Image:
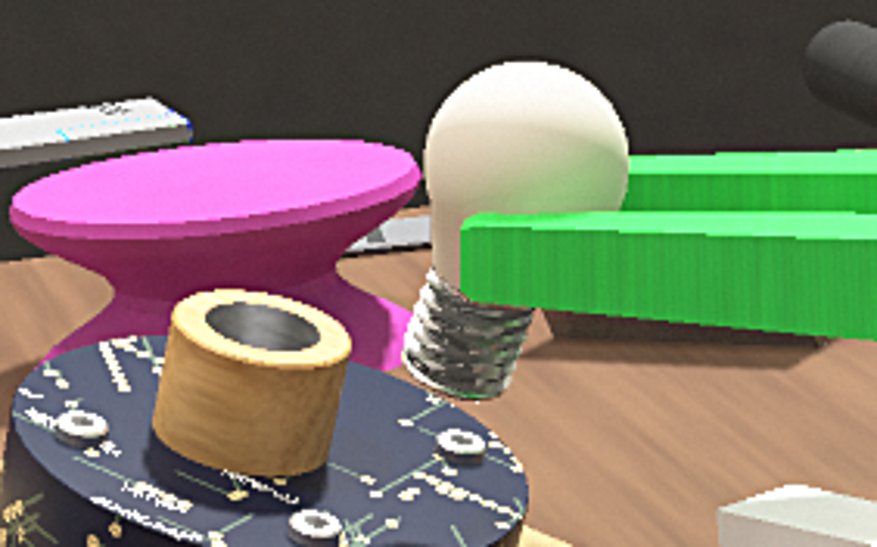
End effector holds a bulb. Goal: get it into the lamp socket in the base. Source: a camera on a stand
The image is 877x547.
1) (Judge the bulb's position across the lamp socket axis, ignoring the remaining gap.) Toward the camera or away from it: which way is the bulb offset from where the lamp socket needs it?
Toward

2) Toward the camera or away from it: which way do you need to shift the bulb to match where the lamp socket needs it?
Away

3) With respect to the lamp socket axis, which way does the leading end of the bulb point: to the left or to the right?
Left

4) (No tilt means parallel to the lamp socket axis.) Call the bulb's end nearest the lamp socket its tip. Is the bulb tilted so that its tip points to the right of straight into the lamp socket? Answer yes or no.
no

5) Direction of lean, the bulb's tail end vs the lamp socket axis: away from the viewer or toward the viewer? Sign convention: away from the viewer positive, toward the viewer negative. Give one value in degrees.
-6

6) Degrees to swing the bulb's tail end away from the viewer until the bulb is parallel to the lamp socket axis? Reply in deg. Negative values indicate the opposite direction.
6
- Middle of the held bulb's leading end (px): [453, 372]
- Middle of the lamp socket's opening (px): [263, 326]
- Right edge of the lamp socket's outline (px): [321, 338]
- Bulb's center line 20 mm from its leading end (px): [503, 231]
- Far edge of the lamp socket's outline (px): [269, 305]
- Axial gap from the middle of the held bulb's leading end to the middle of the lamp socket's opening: 3.8 mm
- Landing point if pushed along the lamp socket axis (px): [447, 400]
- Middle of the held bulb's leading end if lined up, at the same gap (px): [268, 298]
